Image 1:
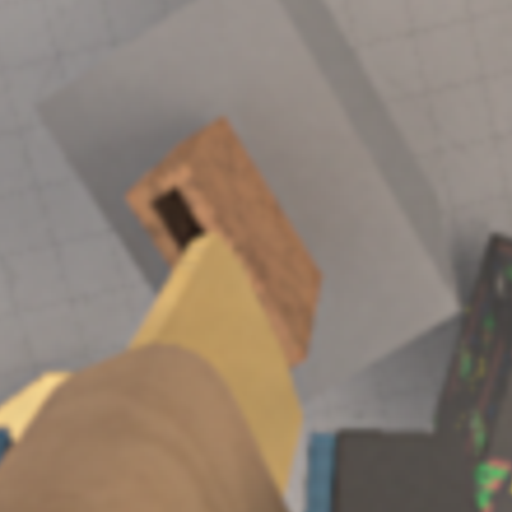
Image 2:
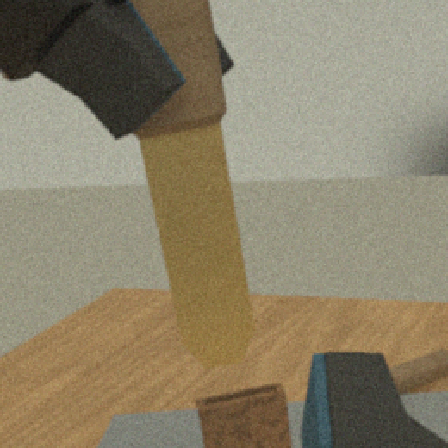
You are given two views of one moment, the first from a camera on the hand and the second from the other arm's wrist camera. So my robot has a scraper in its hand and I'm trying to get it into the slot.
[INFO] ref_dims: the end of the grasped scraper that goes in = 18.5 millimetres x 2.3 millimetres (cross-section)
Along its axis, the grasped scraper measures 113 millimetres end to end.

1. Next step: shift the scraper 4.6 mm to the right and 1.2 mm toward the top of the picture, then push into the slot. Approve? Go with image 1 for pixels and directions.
No. That move goes the wrong way. Swing the scraper's tail end 3 degrees toward the top of the picture, pivoting on its tip. Roll it 7 degrees anticlockwise, as seen from its tail end. Move the scraper 4.6 mm to the left and 1.2 mm toward the top of the picture. Then guide it straight in.

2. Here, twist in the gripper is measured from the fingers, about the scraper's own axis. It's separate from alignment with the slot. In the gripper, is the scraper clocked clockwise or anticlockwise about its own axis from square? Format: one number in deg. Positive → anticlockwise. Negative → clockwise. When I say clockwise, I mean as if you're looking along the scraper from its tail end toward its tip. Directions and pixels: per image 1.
25
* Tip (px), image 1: (256, 311)
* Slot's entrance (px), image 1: (216, 279)
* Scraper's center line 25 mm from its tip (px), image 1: (230, 380)
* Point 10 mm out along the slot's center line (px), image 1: (208, 296)
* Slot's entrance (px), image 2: (240, 395)
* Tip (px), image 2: (223, 364)
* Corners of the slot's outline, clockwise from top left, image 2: (203, 400), (274, 385), (277, 390), (205, 405)
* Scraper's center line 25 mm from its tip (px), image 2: (205, 267)
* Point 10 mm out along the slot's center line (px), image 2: (235, 359)
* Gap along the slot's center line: 10.7 mm
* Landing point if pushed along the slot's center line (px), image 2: (229, 402)
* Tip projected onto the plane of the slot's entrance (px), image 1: (263, 291)
